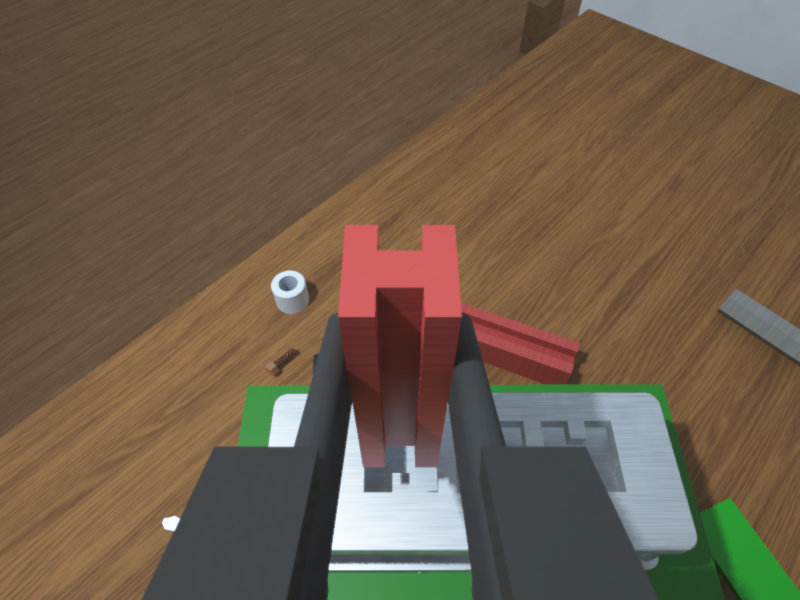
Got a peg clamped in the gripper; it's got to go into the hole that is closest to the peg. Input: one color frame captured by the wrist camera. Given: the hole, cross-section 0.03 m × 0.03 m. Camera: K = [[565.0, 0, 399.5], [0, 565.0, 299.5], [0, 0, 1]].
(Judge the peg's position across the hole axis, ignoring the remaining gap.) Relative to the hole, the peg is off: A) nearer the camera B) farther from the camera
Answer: A

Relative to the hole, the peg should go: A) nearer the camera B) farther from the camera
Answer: B
